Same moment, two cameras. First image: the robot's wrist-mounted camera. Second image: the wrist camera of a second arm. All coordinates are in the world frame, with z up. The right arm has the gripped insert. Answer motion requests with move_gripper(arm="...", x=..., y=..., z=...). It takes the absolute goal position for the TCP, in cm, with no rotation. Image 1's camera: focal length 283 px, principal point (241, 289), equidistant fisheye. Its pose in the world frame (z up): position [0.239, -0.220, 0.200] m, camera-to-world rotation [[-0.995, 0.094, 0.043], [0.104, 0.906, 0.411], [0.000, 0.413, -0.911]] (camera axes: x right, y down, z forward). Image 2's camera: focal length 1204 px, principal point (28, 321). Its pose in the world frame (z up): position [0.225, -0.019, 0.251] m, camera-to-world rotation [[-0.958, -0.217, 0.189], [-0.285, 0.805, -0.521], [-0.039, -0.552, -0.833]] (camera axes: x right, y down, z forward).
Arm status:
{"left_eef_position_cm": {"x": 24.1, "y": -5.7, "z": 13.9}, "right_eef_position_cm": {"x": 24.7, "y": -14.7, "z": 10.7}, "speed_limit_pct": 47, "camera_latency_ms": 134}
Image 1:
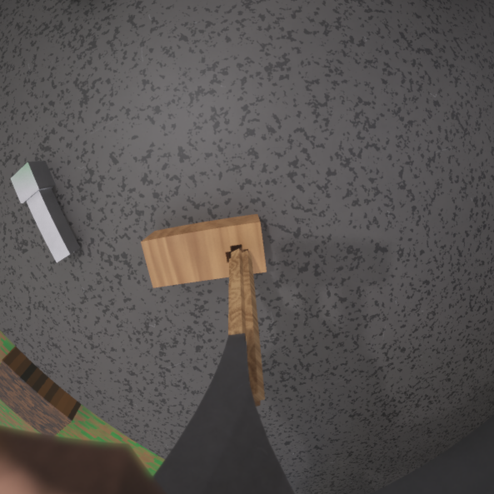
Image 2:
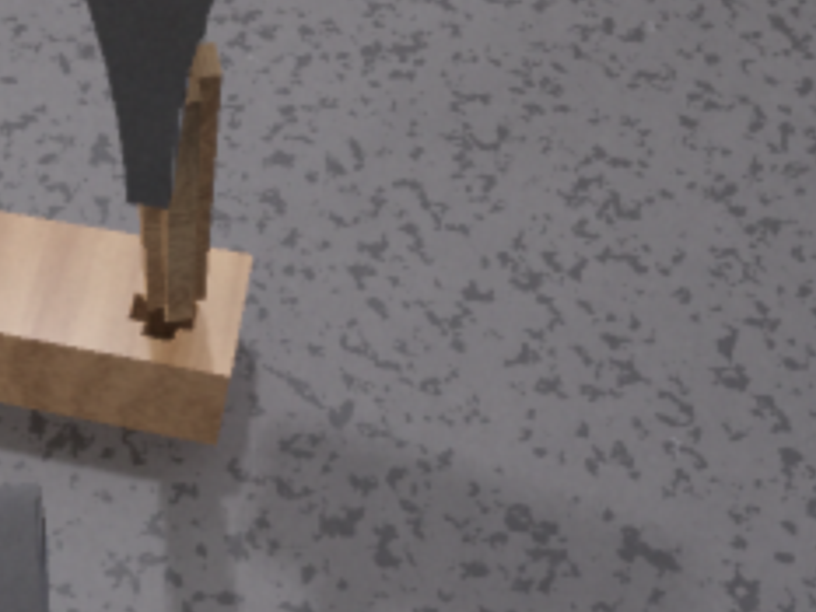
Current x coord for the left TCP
24.1
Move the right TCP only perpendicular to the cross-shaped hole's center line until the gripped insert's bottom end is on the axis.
move_gripper(arm="right", x=24.9, y=-14.6, z=10.7)
